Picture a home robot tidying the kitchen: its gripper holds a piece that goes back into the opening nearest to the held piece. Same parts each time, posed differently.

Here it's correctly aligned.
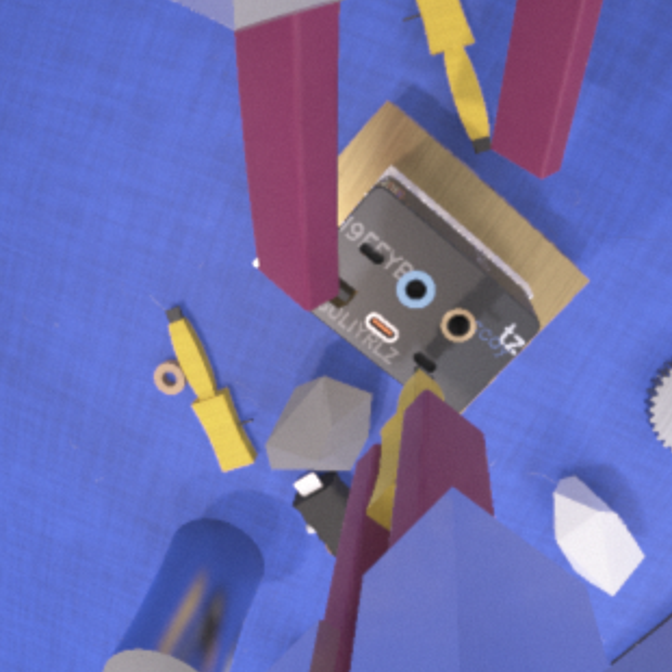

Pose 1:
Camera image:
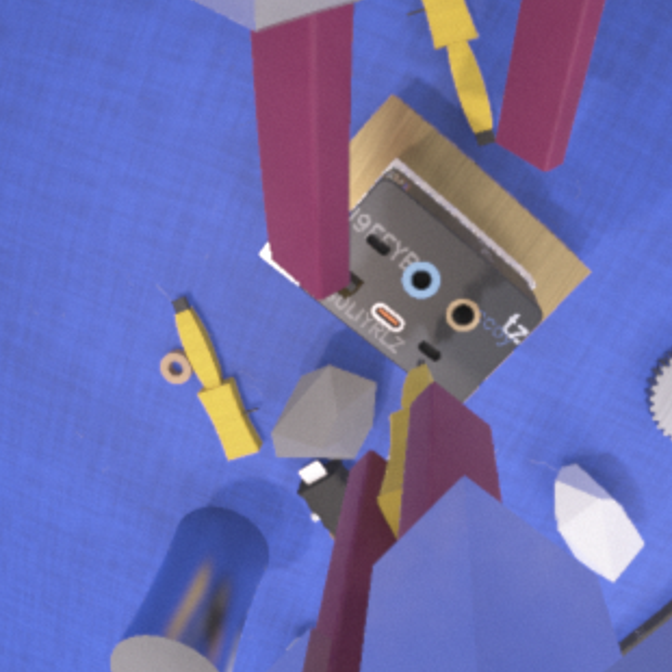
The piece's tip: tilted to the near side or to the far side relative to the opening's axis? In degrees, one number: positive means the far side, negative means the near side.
-1
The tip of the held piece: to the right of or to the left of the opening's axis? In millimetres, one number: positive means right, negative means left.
-1
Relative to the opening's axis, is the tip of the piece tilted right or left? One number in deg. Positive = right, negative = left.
0

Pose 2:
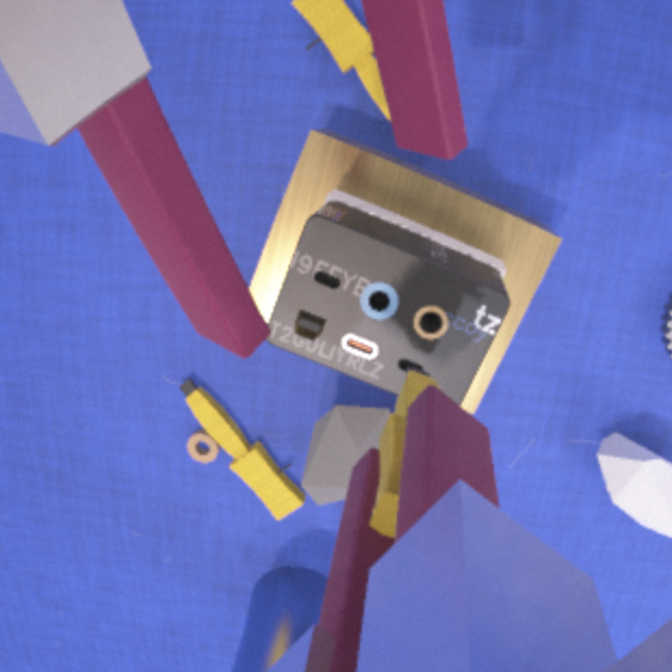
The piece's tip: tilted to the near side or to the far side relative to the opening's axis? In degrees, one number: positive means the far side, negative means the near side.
0
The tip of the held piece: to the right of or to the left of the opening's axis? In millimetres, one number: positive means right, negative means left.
3
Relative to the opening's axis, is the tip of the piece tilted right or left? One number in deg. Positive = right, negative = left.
-1

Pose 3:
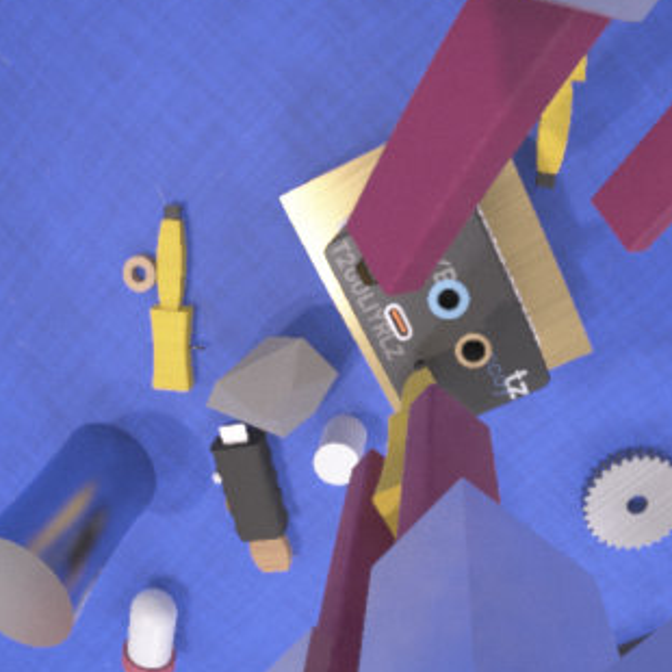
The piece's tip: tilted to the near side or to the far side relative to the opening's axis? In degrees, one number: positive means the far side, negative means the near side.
0
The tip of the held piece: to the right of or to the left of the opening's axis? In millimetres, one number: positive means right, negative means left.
0
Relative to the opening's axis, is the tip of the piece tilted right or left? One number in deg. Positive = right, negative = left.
0

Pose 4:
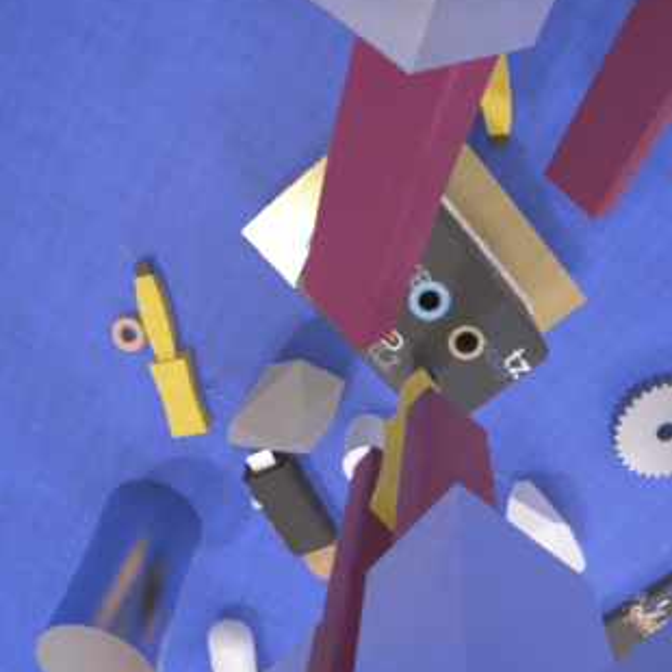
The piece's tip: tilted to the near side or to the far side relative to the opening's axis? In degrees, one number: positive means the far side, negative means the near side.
5
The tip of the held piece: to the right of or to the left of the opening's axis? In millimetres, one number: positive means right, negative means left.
0
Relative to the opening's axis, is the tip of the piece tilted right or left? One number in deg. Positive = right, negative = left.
3

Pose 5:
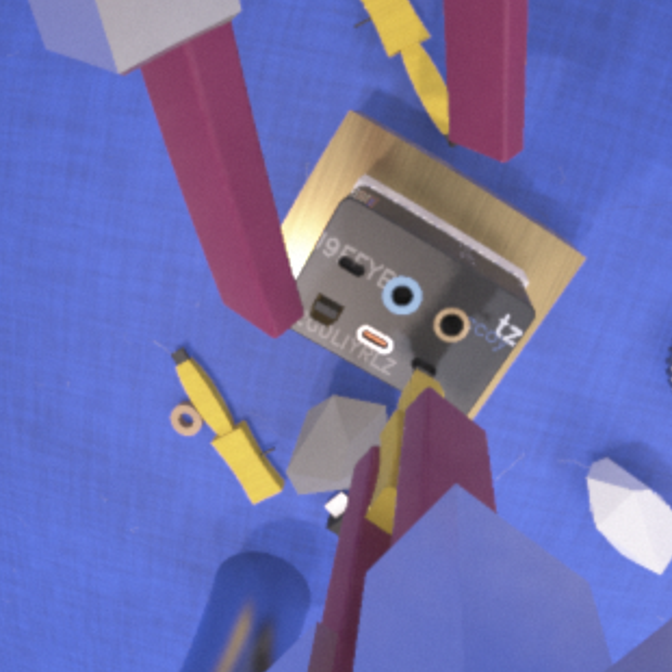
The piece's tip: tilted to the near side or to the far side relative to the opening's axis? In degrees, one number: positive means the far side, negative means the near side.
0
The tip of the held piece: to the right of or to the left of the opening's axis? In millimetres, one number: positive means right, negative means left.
0
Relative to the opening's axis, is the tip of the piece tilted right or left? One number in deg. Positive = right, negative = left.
0
